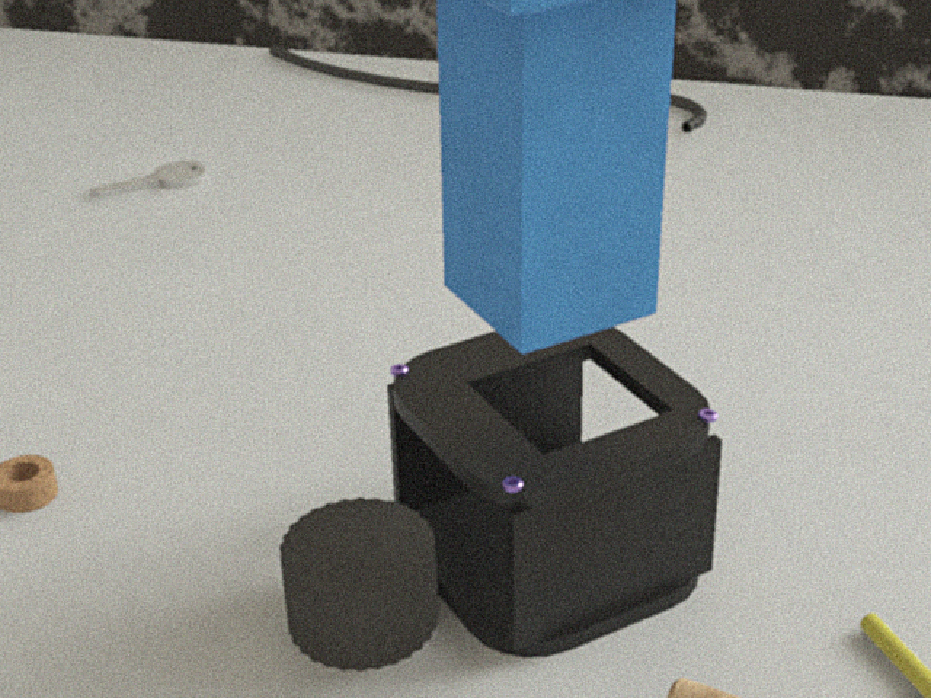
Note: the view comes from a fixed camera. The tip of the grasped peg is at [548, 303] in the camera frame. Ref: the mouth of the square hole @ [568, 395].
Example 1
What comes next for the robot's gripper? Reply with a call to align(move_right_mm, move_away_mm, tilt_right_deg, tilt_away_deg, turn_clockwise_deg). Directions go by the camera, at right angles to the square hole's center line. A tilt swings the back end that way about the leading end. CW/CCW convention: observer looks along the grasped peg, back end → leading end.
align(4.8, 2.8, -1, 0, 0)
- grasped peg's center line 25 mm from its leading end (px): [549, 203]
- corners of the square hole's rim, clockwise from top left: [466, 382], [590, 343], [673, 409], [543, 455]
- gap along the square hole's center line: 26.8 mm
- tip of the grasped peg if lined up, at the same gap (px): [569, 297]
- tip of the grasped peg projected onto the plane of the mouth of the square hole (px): [547, 402]
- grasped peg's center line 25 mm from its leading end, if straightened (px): [548, 203]
